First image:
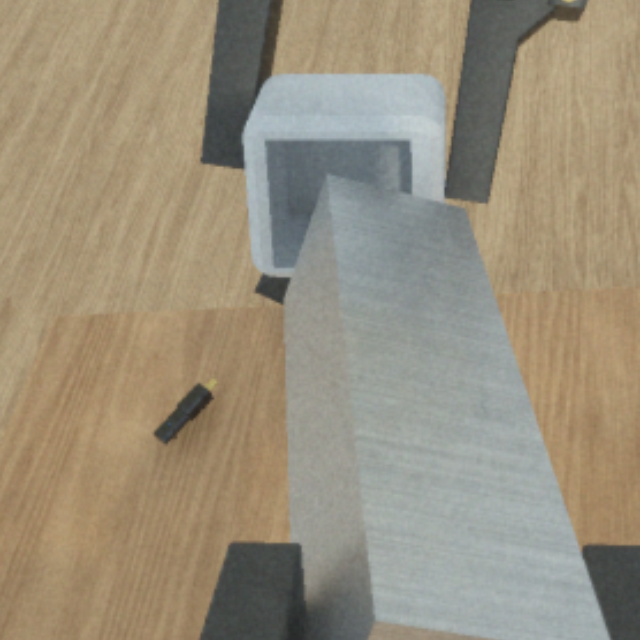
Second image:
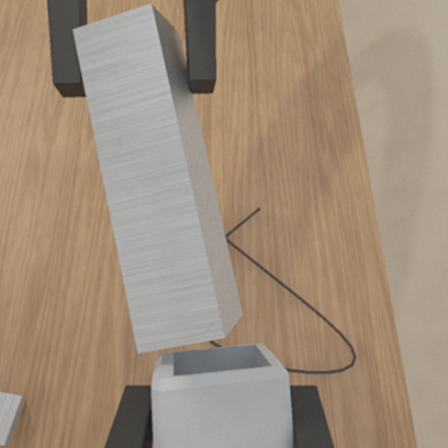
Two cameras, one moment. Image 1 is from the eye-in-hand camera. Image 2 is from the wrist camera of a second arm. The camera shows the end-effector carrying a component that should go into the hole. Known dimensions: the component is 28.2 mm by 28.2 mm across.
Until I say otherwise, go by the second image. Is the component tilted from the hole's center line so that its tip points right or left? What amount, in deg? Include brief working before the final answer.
Tip at [194, 332]
50 mm back along its center line: [162, 185]
If it were straight, that would be at [186, 183]
The difference has a component of 23.3 px left
At about 2.93 px/mm, that's 23.3 / 2.93 = 8.0 mm
Its back end leans asin(8.0 / 50) = 9° that way, so its tip points right
Answer: right, 9°
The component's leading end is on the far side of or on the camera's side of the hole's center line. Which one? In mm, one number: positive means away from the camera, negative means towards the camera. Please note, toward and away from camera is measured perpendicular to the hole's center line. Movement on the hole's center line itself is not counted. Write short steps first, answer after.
The second image: tip at [194, 332], hole at [218, 358]
The first image: tip at [374, 254], hole at [340, 205]
Let g be the gap along the axis, d the offset away from the second image's camera, and s the offset to the right in the second image
s ≈ -7.4 mm
In the second image it looks 8.6 mm out along the axis: 0.97 g + 0.24 d + 0.01 s = 8.6
In the first image it looks 8.0 mm out along the axis: 0.49 g + 0.86 d + 0.15 s = 8.0
Solving: g = 7.4 mm, d = 6.4 mm
Answer: 6.4
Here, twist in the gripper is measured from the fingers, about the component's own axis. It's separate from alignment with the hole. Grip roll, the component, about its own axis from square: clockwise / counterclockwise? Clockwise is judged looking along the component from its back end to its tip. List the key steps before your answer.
Across its tip, its midline runs from [155, 339] to [234, 325]
Square in the fingers, that would run from [151, 343] to [235, 321]
So it's rolled about 20° clockwise
Answer: clockwise
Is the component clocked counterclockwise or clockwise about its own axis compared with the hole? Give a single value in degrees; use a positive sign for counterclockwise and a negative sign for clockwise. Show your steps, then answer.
Across its tip, its midline runs from [155, 339] to [234, 325]
Matched to the hole, that would run from [151, 343] to [235, 321]
So it's rolled about 20° clockwise
Answer: -20
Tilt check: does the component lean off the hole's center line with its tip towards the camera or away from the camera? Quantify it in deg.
away, 1°
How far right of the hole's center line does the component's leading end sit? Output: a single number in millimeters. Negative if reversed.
-7.4
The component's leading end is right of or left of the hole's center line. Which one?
left
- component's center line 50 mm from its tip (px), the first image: [401, 416]
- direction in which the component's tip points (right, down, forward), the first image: [-0.14, -0.33, 0.93]
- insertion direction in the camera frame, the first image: [0.02, -0.34, 0.94]
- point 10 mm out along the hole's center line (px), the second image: [216, 326]
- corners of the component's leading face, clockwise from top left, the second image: [137, 353], [169, 328], [242, 314], [224, 337]
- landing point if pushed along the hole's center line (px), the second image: [195, 355]
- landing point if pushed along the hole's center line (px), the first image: [376, 235]
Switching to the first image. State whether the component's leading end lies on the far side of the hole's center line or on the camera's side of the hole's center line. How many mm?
far side, 5.3 mm
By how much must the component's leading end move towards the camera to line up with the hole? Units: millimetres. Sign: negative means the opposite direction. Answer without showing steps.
5.3
